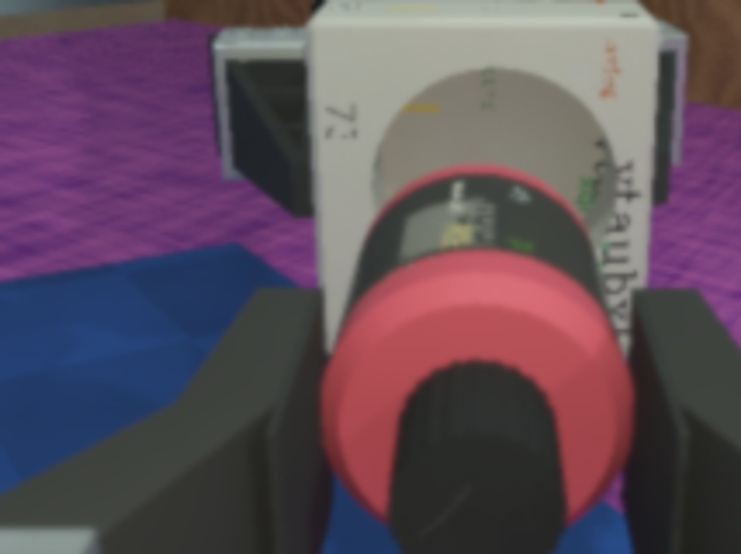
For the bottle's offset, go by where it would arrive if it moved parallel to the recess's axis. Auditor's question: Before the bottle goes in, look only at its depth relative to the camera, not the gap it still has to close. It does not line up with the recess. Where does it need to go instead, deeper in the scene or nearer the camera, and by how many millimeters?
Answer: Nearer the camera, 2 mm
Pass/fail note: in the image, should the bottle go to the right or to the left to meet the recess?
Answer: To the right
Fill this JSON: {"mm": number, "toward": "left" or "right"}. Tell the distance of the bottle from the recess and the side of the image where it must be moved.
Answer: {"mm": 2, "toward": "right"}
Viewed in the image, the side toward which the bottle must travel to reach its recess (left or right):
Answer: Right
